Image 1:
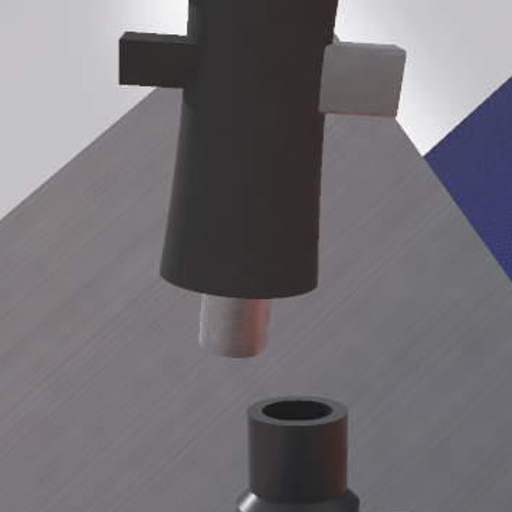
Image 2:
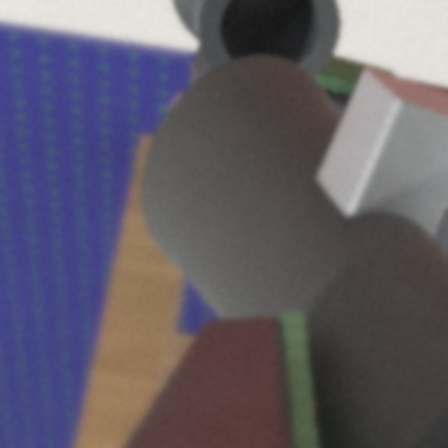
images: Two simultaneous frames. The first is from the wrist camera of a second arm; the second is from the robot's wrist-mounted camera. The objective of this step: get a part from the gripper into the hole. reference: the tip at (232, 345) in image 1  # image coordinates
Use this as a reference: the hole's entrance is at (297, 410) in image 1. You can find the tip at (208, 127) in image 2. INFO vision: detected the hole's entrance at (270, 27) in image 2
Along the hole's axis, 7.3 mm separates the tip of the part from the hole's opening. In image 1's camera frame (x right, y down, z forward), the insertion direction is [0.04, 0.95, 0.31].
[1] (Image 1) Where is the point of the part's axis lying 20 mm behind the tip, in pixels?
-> (247, 173)
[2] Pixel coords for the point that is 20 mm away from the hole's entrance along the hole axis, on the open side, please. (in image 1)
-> (296, 236)
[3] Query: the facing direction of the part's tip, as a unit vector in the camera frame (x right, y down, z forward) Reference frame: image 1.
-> [-0.06, 0.88, 0.46]
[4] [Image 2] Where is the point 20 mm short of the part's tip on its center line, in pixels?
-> (286, 229)
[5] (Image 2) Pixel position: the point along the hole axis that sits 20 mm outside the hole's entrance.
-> (303, 125)
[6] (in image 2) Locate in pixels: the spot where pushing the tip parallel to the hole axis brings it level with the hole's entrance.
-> (200, 91)
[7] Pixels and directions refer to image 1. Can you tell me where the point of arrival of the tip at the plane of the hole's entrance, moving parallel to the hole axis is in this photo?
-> (234, 404)
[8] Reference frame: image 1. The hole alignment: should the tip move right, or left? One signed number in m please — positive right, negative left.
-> 0.0075
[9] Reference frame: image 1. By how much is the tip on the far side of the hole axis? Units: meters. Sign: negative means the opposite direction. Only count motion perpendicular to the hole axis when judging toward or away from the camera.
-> 0.0026
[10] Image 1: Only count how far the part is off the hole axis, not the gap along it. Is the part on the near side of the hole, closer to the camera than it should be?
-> No
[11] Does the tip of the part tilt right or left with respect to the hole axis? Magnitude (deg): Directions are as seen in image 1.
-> Left, 6.3°
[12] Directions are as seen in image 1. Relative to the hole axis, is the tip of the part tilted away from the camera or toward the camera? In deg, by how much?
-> Away, 8.9°
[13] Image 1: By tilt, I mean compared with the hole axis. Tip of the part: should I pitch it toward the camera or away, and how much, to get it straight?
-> Toward, 8.9°
